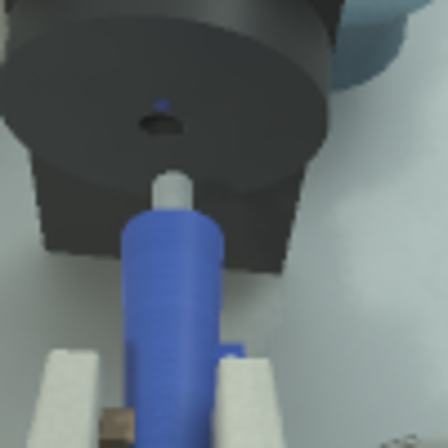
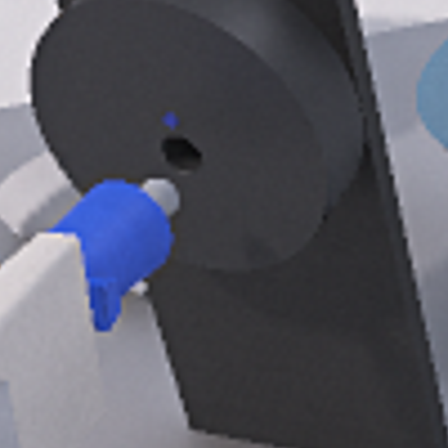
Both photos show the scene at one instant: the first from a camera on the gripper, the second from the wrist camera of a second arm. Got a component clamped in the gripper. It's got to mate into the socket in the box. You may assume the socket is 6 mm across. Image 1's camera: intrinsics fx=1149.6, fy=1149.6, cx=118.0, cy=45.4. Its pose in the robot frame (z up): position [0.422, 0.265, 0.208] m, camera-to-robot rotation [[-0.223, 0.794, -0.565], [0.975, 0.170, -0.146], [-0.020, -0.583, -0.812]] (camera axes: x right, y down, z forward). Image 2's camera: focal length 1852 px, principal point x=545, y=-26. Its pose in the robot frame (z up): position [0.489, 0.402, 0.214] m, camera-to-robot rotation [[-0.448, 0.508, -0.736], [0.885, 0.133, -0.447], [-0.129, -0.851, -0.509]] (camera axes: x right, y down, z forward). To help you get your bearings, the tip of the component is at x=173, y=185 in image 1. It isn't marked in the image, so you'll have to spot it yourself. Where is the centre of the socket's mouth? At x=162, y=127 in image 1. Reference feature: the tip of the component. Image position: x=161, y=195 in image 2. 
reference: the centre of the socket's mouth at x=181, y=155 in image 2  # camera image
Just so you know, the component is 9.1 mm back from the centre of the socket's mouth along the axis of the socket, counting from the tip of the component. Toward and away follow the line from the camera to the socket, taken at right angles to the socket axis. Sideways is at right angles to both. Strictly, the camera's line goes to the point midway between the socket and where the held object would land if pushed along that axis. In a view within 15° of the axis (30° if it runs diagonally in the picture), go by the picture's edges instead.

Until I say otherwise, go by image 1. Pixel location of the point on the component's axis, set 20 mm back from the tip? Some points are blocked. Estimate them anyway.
x=171, y=311

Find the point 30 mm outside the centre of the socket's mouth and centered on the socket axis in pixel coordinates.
x=138, y=335

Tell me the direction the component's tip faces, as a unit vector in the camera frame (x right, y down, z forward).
[0.05, -0.67, 0.74]

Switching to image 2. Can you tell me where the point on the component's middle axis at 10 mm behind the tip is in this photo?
x=122, y=230

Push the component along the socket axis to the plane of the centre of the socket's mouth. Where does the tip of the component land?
x=196, y=154

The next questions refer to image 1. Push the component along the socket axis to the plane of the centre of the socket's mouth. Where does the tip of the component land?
x=179, y=127

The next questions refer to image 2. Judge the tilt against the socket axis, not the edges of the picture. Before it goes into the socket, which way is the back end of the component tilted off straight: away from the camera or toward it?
The back end is tilted 12° toward the camera.

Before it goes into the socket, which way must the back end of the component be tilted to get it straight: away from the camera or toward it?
The back end must be tilted 12° away from the camera.

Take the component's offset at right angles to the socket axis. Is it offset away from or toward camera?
Toward

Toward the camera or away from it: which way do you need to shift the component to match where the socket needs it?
Away
